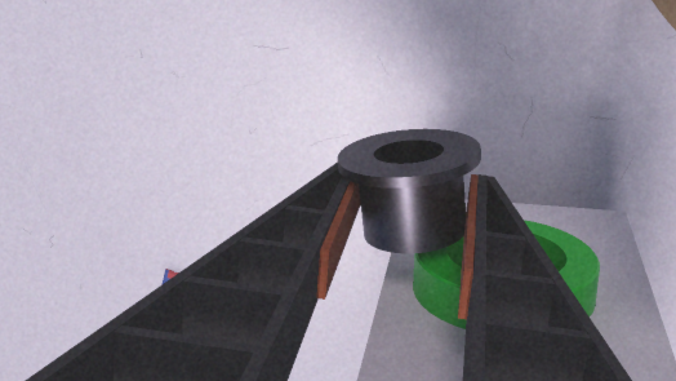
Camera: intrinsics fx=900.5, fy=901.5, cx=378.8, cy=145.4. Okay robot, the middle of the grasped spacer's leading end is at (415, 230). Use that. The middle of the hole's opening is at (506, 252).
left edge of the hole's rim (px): (446, 248)
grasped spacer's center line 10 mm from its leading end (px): (411, 182)
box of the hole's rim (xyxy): [446, 228, 566, 280]
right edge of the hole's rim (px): (566, 257)
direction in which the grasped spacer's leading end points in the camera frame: [0.09, 0.94, 0.32]
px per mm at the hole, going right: 5.3
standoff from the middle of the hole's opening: 2.6 mm
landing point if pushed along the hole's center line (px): (414, 243)
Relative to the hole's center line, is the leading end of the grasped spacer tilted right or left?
right
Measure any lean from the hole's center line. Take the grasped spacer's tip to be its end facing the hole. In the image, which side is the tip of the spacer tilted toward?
Right
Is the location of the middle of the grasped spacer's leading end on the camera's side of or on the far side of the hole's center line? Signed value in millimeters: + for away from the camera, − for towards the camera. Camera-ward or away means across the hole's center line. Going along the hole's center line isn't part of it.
1.3
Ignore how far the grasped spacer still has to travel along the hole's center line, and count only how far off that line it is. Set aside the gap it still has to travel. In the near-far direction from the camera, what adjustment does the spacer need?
Move it nearer the camera.
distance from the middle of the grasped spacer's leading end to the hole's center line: 17.7 mm
